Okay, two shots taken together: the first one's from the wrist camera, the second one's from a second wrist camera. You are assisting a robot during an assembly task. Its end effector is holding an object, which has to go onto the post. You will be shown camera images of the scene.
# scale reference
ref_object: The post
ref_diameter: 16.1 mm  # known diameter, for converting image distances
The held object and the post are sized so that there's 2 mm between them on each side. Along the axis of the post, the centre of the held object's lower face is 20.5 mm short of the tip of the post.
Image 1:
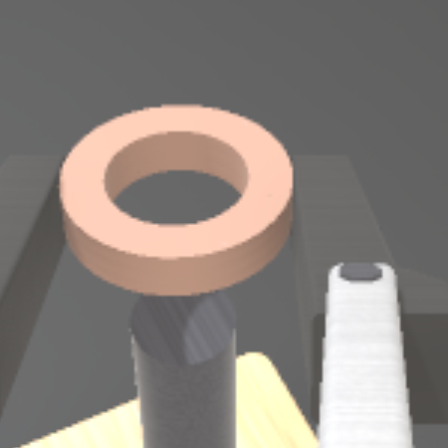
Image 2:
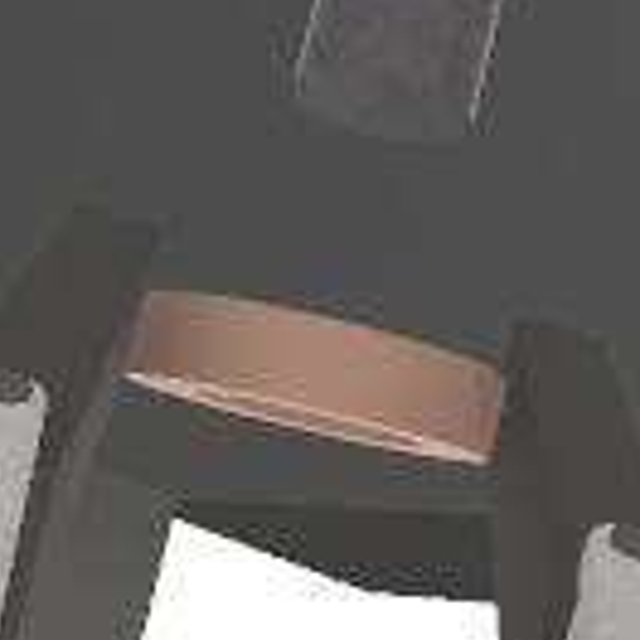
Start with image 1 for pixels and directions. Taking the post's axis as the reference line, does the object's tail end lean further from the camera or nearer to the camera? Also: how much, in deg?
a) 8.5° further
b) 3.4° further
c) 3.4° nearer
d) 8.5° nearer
a

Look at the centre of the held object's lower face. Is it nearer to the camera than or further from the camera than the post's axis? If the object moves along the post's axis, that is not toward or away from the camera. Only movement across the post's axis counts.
further

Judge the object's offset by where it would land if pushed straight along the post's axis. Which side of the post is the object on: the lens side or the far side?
the far side
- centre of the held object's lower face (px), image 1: (178,215)
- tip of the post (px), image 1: (183,320)
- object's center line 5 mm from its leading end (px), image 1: (176,189)
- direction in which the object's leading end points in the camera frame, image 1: [0.01, 0.76, 0.65]
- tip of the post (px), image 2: (382,107)
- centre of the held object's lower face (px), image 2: (326,337)
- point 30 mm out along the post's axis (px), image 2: (303,432)
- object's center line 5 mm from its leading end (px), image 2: (313,393)
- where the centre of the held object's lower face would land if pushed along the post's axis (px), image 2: (379,121)
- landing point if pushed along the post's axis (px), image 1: (182,300)
